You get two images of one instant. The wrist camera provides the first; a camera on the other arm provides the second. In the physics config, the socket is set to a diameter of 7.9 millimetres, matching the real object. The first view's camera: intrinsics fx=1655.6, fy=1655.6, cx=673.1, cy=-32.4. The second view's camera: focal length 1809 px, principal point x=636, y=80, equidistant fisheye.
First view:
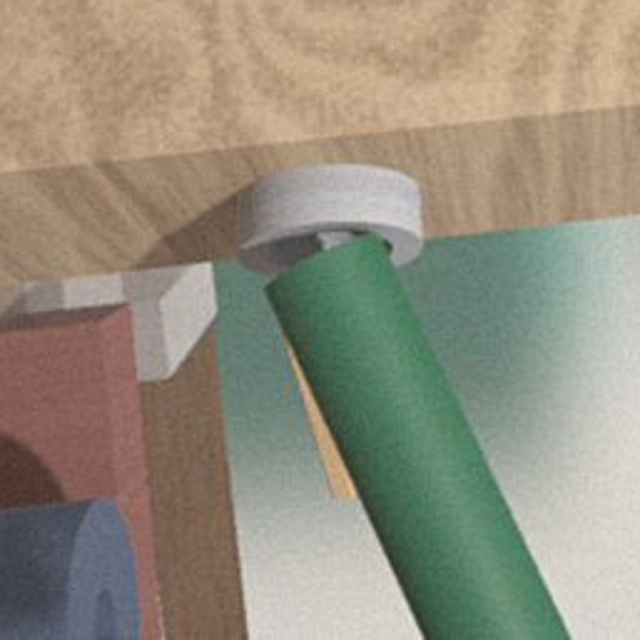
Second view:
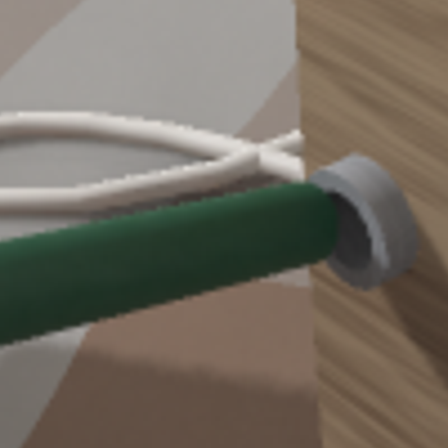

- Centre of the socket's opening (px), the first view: x=330, y=252
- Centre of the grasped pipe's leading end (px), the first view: x=322, y=262
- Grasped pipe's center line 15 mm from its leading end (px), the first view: x=426, y=486
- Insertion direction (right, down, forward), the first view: [-0.12, -0.89, 0.45]
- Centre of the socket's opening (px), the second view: x=343, y=230
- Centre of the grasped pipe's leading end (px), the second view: x=305, y=223
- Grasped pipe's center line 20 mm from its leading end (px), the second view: x=158, y=257
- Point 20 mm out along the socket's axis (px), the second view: x=164, y=324
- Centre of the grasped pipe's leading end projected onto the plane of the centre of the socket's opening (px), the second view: x=319, y=215
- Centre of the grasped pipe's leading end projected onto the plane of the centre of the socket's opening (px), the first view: x=321, y=235
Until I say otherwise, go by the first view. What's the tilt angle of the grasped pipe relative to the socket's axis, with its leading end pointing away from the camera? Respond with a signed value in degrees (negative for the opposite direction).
-8
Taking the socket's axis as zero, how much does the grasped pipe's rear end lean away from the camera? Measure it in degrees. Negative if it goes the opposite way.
8
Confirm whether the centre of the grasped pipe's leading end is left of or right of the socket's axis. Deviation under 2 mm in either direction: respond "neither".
neither
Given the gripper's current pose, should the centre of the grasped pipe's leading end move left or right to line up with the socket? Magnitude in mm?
Right, 0.6 mm
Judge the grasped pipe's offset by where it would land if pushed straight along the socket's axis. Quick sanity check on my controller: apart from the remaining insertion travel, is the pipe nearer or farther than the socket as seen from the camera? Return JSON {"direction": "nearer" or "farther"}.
{"direction": "nearer"}
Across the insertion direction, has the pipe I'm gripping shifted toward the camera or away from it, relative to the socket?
It has shifted toward the camera.
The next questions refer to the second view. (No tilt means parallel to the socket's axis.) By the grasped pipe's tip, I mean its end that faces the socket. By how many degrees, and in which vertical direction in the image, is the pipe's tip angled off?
8° down
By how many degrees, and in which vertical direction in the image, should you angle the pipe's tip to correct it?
8° up
